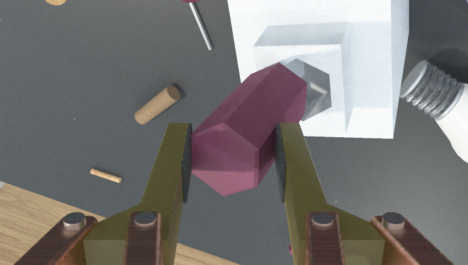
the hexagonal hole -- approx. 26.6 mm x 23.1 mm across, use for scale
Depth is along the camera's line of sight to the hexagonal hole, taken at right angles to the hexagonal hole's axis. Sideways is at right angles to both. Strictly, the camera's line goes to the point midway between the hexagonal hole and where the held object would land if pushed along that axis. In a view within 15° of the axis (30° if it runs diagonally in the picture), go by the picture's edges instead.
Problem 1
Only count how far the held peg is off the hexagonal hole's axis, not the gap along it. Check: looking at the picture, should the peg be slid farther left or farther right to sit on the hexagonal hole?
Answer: Farther right
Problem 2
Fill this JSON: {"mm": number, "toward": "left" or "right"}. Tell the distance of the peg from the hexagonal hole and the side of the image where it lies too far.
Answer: {"mm": 7, "toward": "left"}
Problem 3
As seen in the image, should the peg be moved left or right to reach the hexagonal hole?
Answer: Right
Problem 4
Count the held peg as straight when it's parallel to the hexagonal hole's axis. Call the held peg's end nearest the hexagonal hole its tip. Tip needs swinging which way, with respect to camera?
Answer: Toward the camera.
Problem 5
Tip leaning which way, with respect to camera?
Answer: Away from the camera.
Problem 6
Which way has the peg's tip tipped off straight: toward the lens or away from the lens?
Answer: Away from the lens, by 2.8°.
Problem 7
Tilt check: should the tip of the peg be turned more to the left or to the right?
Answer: left
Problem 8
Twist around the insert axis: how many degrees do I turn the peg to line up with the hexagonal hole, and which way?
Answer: 8.3°, counterclockwise
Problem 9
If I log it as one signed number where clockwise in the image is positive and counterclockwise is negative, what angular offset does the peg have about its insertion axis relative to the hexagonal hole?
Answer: 8.3°
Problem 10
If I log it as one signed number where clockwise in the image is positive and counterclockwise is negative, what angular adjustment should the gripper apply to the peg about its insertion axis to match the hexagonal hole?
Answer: -8.3°
